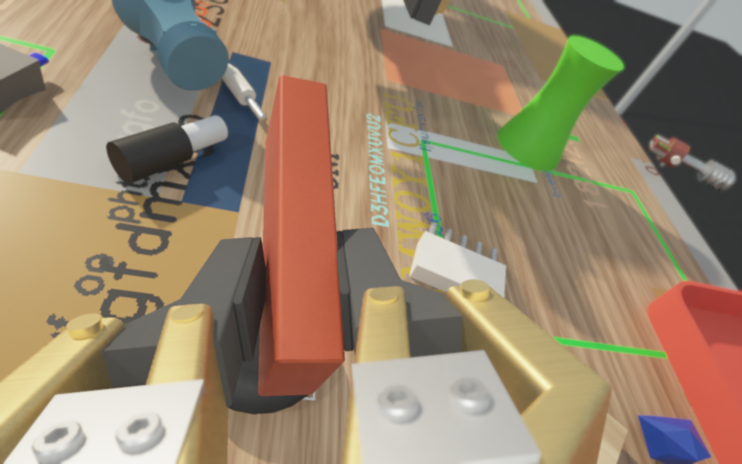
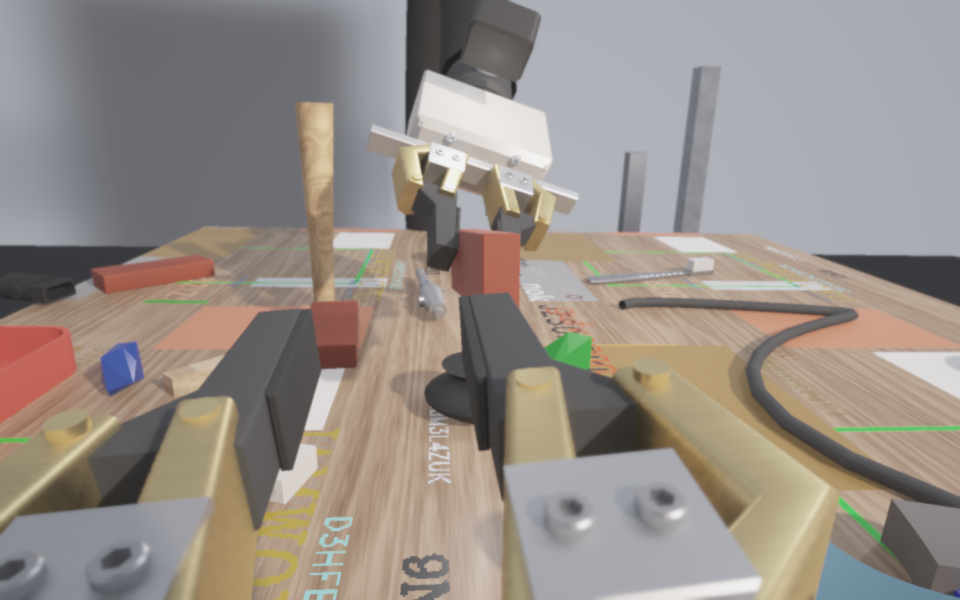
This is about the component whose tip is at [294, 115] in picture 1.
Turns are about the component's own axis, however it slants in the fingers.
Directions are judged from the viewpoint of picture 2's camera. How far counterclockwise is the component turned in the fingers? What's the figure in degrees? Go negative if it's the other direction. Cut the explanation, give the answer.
17
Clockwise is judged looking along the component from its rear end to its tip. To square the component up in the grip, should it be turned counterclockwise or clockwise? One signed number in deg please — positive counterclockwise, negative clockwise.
17
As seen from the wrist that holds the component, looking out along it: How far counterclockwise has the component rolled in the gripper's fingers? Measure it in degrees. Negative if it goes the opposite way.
-17
